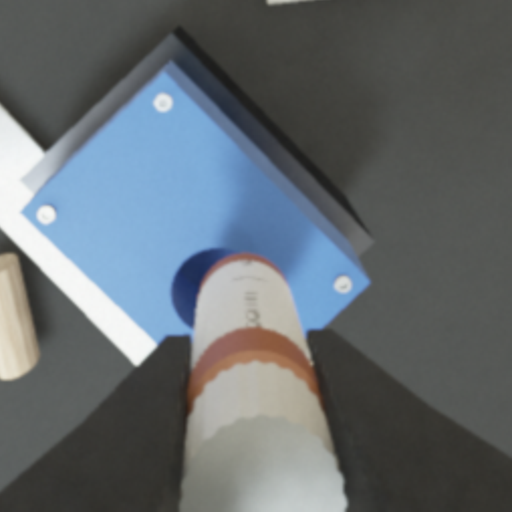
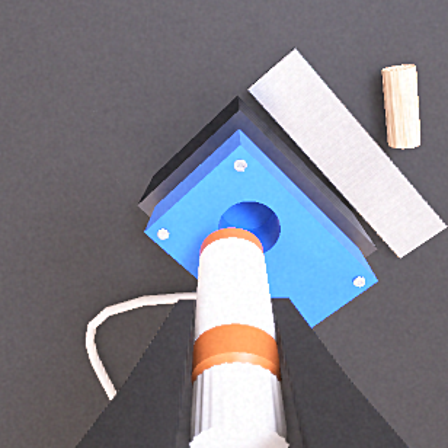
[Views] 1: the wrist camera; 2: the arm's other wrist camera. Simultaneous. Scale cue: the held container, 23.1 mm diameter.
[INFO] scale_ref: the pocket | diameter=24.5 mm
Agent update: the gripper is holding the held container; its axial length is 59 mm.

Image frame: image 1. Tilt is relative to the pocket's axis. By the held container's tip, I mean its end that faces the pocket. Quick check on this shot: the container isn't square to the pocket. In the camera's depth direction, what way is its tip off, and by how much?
Away from the camera, 10°
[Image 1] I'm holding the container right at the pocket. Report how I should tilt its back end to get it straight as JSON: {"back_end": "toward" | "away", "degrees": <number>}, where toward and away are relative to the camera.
{"back_end": "away", "degrees": 10}
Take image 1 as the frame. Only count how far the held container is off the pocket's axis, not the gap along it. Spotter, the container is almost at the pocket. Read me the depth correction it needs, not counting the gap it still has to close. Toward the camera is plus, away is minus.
-2.8 mm
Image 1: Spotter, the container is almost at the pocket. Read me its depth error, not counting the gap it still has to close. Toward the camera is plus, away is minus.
+2.8 mm
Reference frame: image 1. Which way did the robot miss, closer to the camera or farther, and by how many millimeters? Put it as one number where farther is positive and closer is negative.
-2.8 mm
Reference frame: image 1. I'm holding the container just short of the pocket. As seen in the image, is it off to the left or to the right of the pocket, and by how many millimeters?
To the right, 7.2 mm
